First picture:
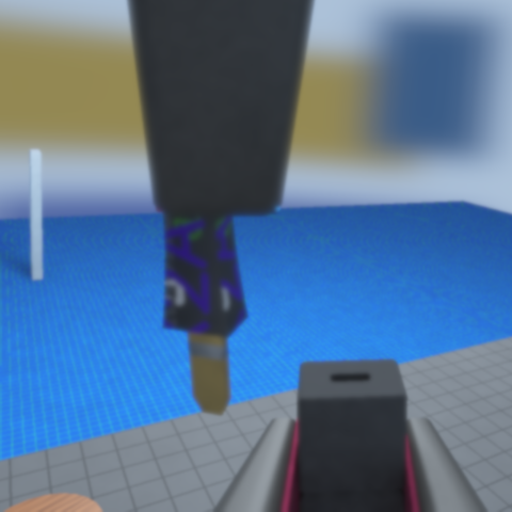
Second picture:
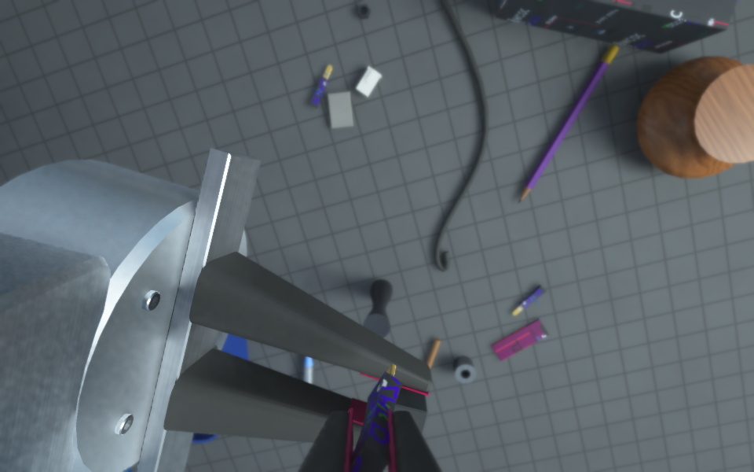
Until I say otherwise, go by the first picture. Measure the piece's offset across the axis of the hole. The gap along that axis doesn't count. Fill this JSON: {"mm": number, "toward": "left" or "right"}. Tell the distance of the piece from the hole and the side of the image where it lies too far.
{"mm": 16.7, "toward": "left"}
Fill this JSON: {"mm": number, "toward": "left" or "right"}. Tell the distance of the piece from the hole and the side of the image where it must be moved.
{"mm": 16.7, "toward": "right"}
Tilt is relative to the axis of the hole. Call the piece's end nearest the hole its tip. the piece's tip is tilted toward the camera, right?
no
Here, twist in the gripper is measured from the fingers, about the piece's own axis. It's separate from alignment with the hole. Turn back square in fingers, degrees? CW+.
-31°
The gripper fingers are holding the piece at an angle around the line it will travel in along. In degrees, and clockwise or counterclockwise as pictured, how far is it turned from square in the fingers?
31 degrees, clockwise
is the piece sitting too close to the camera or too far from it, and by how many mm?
too close to the camera, 6.0 mm
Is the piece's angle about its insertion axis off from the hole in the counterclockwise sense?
No.
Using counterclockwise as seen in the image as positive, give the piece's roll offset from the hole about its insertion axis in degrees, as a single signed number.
-18
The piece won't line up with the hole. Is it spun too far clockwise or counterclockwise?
It's spun 18° too far clockwise.
